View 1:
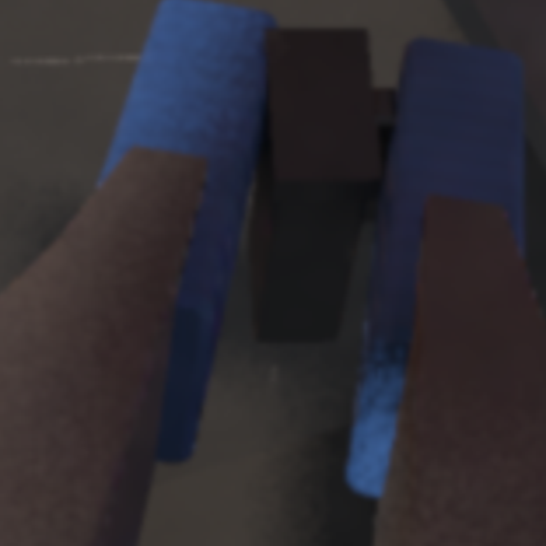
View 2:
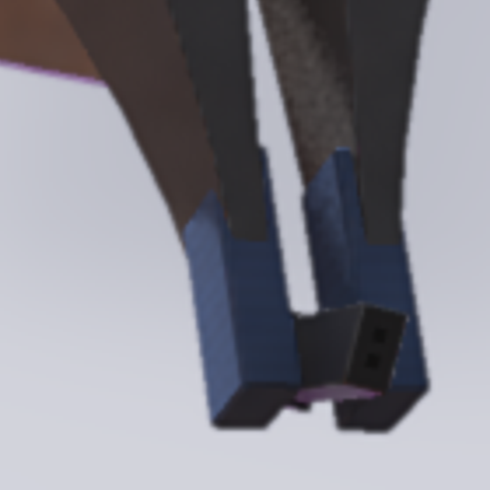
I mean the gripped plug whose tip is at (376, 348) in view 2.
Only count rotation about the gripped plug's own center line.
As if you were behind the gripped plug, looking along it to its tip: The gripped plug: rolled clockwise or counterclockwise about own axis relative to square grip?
Counterclockwise
